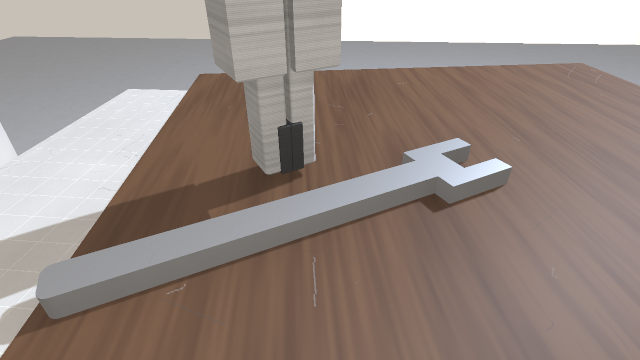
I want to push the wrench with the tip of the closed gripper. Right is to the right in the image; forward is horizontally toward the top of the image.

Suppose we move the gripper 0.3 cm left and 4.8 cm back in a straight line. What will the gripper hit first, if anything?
The wrench
